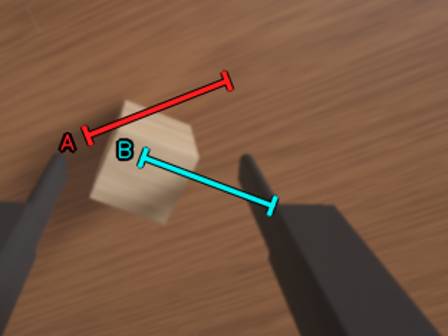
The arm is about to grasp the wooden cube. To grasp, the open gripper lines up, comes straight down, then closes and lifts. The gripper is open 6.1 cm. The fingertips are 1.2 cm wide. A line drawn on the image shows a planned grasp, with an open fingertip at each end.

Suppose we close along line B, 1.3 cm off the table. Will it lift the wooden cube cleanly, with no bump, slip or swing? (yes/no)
no
